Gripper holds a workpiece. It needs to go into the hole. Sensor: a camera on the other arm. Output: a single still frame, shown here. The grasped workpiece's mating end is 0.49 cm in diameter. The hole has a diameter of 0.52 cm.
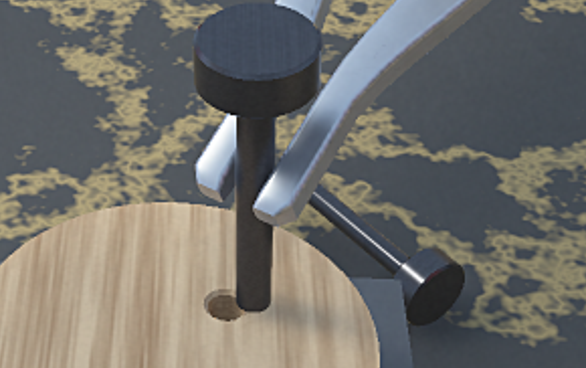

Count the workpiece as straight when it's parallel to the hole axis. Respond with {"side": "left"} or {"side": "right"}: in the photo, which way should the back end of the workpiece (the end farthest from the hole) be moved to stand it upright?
{"side": "right"}
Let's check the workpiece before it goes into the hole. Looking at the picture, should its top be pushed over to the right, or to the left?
Right
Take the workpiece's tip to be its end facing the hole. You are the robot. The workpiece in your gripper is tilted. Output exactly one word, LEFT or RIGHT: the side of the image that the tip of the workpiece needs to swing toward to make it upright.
LEFT
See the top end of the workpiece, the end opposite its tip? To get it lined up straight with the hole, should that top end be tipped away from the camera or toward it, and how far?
Away from the camera, 2.8 degrees.
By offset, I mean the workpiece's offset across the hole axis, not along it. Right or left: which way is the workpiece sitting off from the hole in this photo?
right
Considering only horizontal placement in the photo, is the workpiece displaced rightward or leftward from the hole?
It's displaced rightward.
